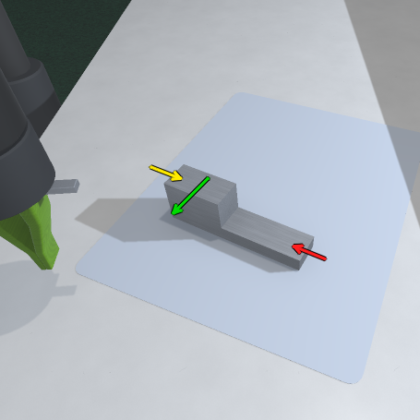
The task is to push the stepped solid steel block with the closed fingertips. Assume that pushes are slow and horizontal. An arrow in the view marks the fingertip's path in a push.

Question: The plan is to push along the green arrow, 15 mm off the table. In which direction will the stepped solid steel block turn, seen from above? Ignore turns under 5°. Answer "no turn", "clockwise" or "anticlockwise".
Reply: anticlockwise
